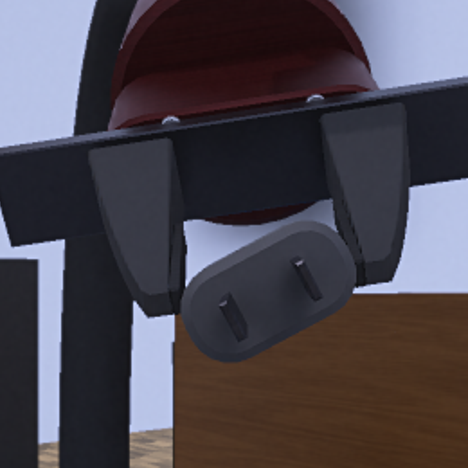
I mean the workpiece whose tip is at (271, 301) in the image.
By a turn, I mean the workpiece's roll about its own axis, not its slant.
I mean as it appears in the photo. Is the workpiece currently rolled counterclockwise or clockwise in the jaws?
counterclockwise
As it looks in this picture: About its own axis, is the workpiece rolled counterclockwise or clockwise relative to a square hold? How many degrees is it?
counterclockwise, 19°
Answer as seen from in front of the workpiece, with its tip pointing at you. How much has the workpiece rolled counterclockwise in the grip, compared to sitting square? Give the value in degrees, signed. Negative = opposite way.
19
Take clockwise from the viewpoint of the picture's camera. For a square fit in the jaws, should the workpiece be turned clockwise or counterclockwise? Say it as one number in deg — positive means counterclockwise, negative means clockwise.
-19
